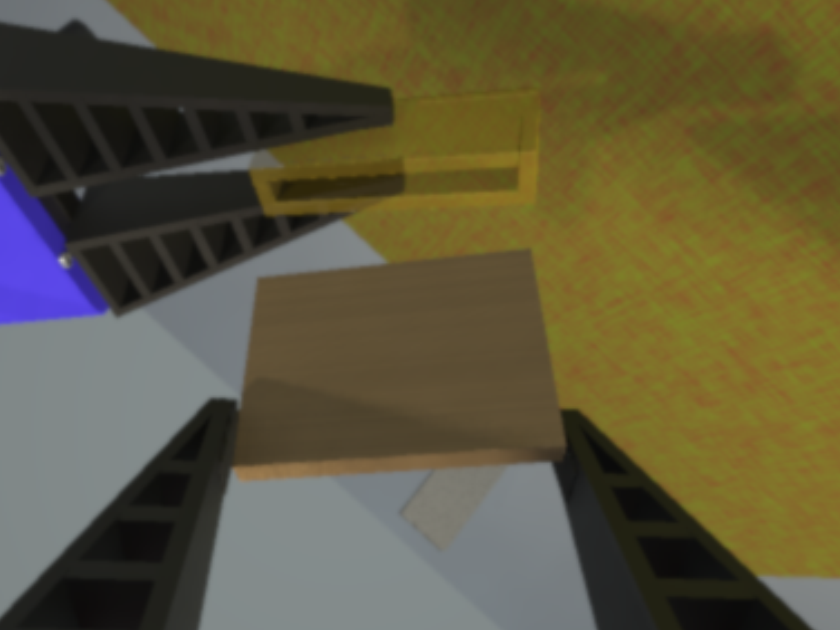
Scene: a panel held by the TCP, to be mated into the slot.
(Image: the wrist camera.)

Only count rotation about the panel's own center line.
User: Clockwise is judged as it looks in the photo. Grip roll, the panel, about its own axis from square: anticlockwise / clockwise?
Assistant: anticlockwise
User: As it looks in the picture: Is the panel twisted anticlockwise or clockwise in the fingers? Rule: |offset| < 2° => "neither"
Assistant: anticlockwise
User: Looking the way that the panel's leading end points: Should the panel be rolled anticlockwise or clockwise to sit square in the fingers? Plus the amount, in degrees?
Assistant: clockwise, 10°
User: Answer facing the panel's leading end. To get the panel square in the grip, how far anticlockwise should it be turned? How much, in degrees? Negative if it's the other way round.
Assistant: 10
